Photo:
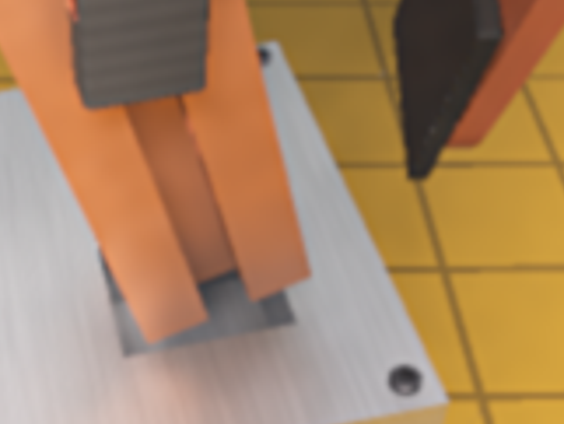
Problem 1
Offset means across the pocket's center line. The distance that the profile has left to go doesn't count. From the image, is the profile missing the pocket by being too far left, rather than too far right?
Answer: No
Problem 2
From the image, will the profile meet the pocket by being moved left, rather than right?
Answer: Yes
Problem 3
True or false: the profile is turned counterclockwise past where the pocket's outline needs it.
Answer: True
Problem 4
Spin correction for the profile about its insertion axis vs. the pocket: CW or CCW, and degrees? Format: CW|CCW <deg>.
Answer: CW 4
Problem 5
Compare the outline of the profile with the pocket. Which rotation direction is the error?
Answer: Counterclockwise
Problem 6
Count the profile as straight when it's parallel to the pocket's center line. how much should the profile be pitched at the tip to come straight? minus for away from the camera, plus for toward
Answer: +4°
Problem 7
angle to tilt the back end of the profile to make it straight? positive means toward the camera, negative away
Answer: -4°
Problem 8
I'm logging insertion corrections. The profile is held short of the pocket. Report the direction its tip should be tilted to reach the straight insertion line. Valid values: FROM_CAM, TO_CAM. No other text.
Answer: TO_CAM
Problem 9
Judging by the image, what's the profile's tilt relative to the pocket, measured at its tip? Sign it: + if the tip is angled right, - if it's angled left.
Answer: 12°
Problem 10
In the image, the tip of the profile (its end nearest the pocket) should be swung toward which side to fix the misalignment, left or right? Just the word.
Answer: left
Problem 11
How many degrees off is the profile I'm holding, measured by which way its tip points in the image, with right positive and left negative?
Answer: 12°
